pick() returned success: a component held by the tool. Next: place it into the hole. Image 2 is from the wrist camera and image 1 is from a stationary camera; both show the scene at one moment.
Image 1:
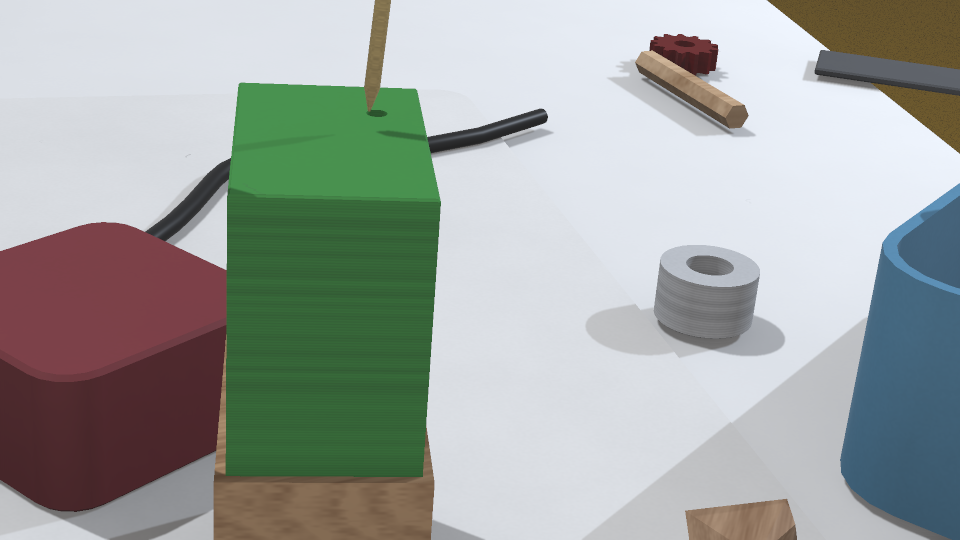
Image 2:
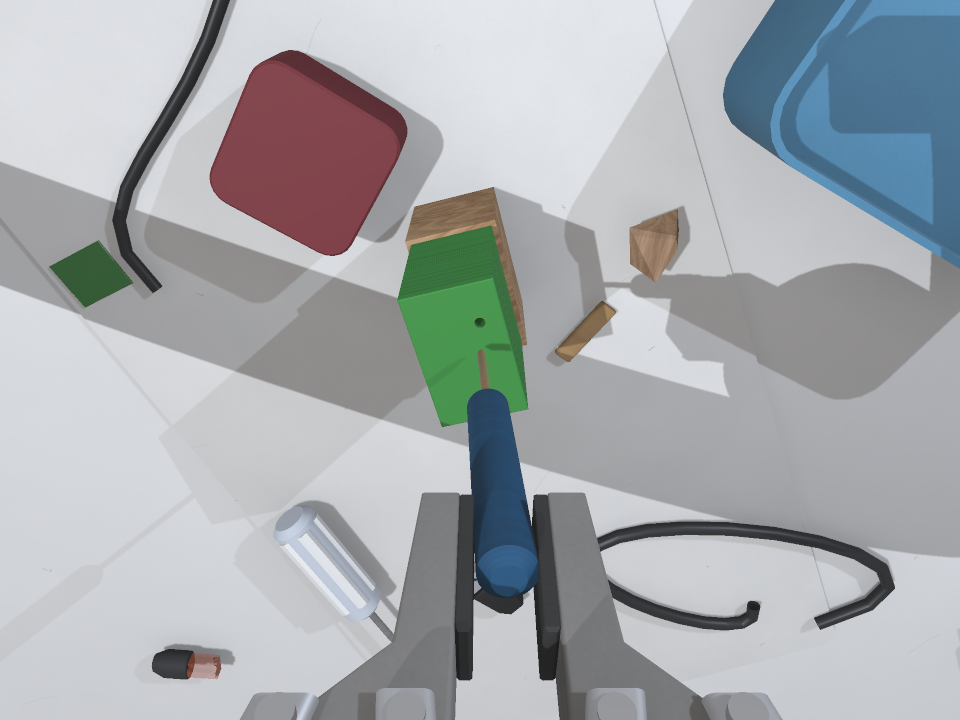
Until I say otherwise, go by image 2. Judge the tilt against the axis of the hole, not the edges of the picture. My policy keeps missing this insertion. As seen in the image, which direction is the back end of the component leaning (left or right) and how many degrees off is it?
Right, 3 degrees
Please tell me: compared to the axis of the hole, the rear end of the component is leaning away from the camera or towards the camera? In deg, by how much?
towards, 10°
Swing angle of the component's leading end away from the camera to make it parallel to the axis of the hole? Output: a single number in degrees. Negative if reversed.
-10
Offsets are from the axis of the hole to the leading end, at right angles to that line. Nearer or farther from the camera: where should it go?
nearer
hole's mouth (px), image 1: (376, 113)
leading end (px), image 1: (369, 111)
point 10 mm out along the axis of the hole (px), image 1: (380, 46)
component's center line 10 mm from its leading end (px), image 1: (378, 39)
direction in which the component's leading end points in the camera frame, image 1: [-0.14, 0.96, 0.26]
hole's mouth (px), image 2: (479, 322)
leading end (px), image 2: (480, 349)
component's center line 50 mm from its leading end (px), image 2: (490, 429)
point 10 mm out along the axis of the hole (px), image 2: (479, 340)
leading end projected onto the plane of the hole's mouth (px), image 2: (480, 344)
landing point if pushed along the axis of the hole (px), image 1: (368, 129)
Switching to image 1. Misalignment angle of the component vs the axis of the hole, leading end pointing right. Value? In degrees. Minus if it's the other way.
-5
